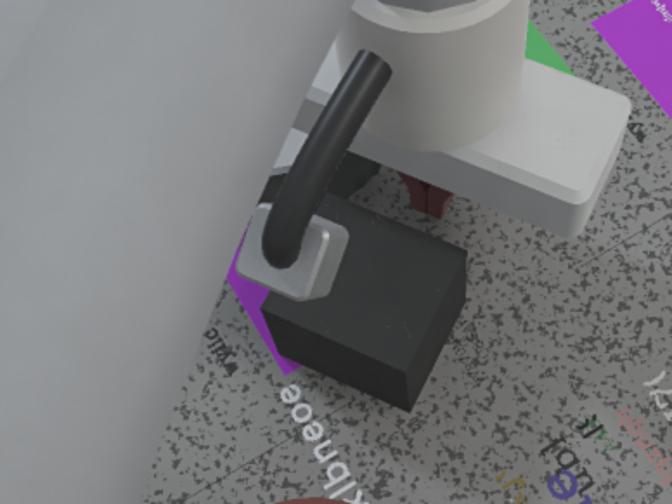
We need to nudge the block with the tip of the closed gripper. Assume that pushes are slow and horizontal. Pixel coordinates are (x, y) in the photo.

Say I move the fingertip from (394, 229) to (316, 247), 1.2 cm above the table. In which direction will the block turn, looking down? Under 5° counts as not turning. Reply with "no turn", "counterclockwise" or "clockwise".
counterclockwise
